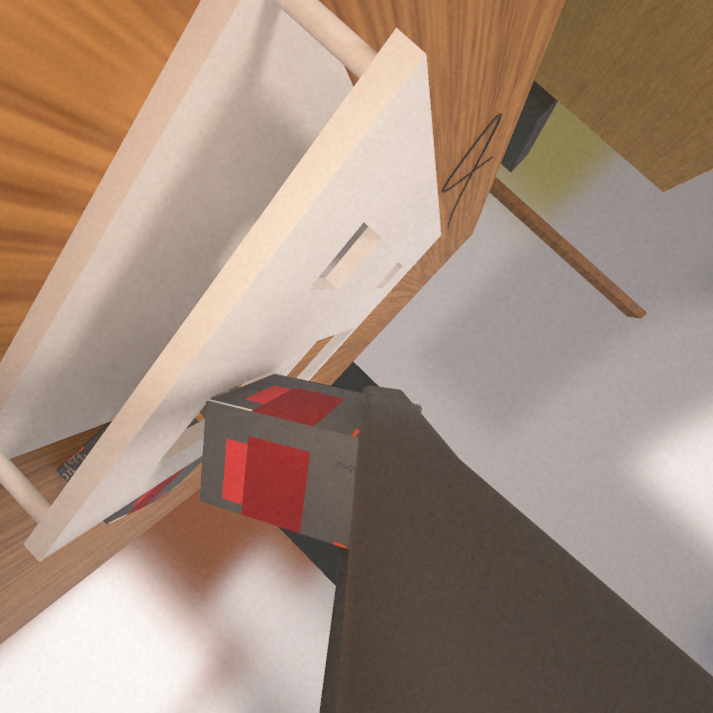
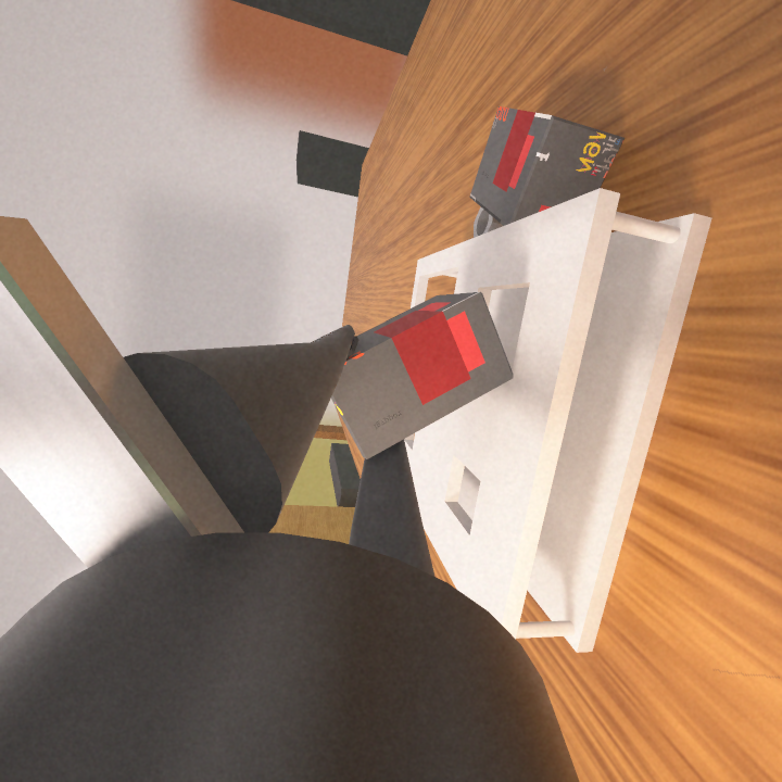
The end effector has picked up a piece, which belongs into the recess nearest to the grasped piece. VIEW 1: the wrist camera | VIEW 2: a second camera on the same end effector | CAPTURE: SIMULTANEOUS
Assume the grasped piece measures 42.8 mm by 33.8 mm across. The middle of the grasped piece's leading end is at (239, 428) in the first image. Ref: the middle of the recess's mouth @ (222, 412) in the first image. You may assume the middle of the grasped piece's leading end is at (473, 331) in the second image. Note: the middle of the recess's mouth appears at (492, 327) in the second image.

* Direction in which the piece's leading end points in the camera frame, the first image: [-0.95, -0.18, 0.24]
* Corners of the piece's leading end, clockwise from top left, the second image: (439, 296), (482, 293), (513, 374), (466, 360)
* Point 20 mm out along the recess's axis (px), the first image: (259, 449)

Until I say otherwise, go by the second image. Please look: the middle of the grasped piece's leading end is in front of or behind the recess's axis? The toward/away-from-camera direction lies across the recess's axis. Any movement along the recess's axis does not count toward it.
In front

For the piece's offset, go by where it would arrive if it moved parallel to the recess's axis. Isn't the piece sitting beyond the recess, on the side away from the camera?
No

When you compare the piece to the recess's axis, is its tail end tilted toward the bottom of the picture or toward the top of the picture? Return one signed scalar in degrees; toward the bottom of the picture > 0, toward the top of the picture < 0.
34

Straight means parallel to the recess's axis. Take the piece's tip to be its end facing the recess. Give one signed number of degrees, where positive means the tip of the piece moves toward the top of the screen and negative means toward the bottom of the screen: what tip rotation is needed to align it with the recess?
-34
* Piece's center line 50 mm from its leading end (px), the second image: (363, 389)
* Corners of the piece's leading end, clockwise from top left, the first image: (206, 401), (271, 375), (264, 447), (199, 496)

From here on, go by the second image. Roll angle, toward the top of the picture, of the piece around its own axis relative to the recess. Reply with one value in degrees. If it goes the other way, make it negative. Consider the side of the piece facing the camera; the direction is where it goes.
0
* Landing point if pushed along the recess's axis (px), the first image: (221, 409)
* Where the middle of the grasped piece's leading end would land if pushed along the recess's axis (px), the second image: (495, 335)
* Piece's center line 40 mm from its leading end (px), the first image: (343, 455)
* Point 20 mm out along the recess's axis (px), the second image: (447, 320)
